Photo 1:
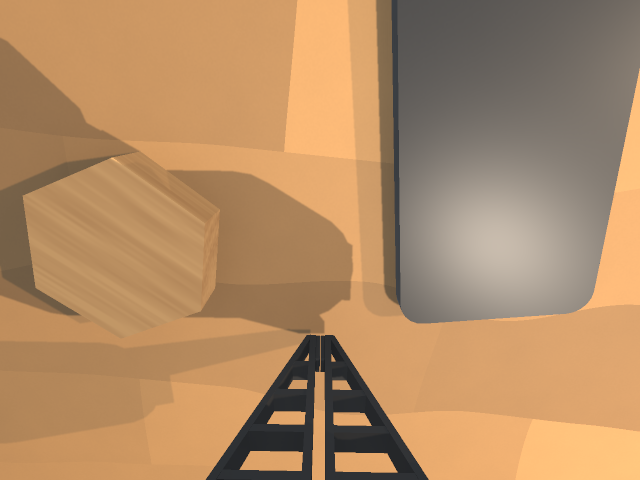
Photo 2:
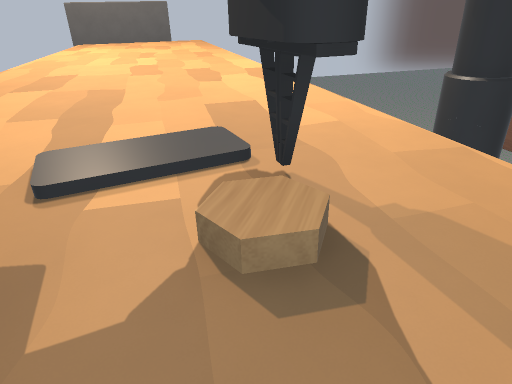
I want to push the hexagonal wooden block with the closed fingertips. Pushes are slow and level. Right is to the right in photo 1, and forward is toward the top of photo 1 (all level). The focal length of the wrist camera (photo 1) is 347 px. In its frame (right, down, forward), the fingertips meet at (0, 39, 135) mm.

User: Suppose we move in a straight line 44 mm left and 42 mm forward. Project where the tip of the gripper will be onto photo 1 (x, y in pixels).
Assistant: (195, 240)

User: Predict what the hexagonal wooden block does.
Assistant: It slides, and turns counterclockwise by about 15° (seen from above).
